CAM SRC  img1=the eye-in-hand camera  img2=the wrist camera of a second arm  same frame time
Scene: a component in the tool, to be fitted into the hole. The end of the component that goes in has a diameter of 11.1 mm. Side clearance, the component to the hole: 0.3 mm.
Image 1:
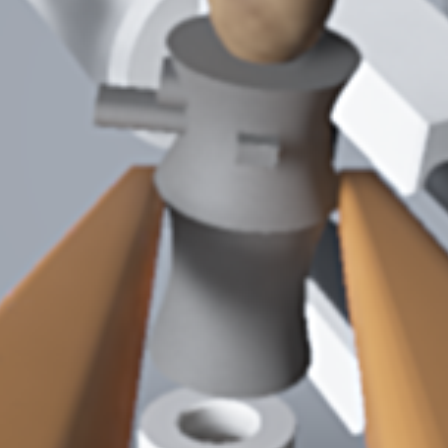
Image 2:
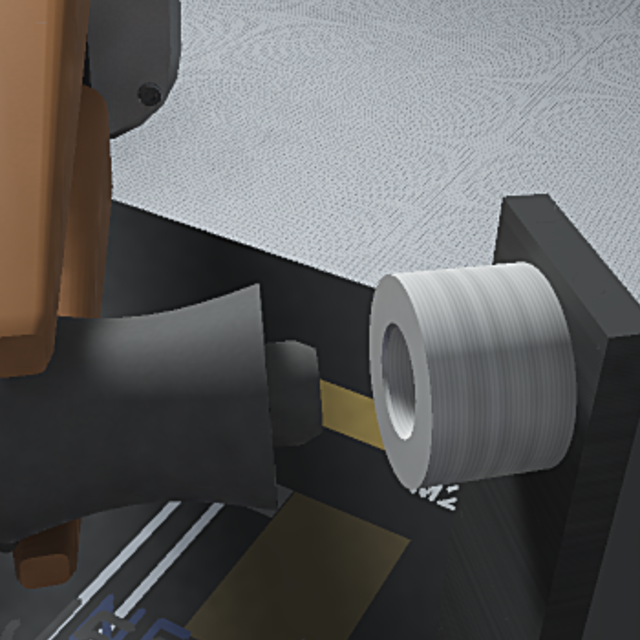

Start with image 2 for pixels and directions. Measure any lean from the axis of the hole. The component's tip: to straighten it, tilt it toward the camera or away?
Away, by 9°.

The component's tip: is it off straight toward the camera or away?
Toward, by 9°.

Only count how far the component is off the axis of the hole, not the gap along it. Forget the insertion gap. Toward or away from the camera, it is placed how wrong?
Too far away from the camera

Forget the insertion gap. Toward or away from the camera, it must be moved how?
Toward the camera

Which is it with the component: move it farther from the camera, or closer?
Move it closer to the camera, 2.3 mm.
